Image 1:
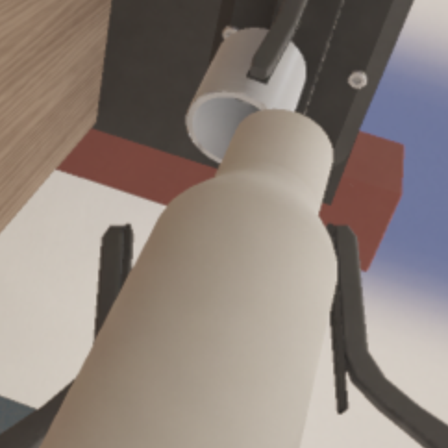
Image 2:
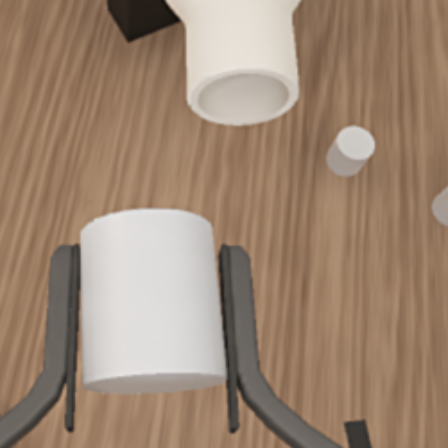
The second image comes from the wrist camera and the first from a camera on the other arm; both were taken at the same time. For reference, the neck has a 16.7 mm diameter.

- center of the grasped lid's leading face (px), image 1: (233, 131)
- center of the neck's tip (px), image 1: (282, 149)
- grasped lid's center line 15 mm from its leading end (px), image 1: (252, 87)
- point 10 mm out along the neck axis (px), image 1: (294, 115)
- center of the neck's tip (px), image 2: (243, 98)
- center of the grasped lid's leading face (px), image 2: (146, 232)
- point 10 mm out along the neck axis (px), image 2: (246, 157)
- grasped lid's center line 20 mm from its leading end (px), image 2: (153, 366)
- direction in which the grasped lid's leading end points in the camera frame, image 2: [-0.05, -0.90, 0.43]
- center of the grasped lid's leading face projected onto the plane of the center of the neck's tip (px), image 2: (146, 131)
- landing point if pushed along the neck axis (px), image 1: (207, 188)
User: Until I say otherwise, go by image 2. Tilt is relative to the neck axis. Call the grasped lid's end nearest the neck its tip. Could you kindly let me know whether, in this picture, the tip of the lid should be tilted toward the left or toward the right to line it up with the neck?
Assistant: The tip should be tilted toward the right.
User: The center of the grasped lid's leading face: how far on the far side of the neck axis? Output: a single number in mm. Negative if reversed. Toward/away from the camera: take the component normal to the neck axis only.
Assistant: 9.3
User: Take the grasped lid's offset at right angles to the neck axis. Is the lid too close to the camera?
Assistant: No.
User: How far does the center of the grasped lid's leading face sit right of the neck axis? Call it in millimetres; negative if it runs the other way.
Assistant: -15.2
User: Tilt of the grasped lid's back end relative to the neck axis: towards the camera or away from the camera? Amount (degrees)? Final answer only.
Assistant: away, 1°
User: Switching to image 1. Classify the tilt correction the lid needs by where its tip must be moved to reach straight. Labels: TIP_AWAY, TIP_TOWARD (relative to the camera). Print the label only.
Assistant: TIP_TOWARD
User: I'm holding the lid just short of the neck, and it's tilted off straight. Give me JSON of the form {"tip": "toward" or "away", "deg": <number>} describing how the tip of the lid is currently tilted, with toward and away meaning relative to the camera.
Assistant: {"tip": "away", "deg": 4}
